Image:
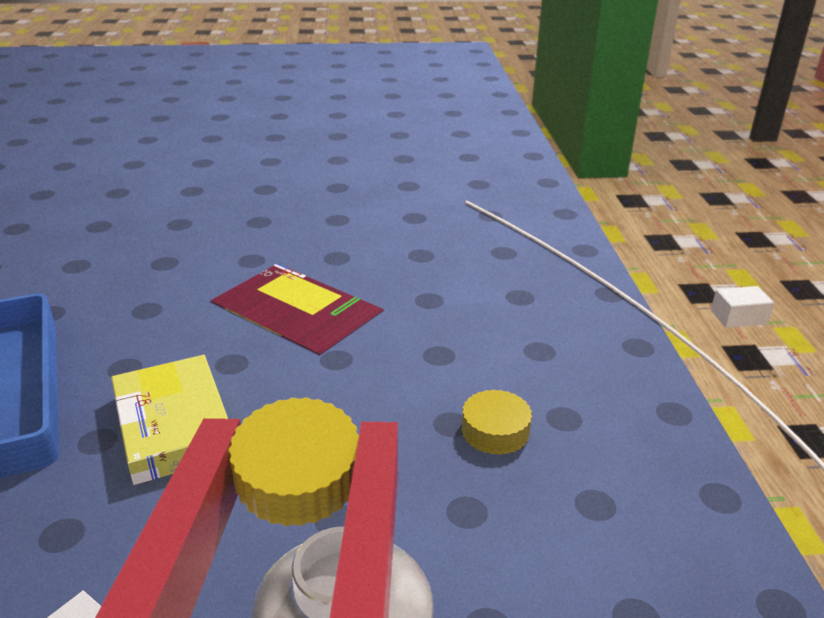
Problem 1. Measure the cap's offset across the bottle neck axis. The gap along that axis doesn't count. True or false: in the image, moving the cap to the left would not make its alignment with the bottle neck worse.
False
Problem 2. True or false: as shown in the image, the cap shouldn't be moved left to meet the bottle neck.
True
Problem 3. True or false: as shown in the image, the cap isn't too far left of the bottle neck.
False
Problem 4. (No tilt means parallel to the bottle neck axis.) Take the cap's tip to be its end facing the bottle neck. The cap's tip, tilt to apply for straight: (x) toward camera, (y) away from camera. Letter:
x
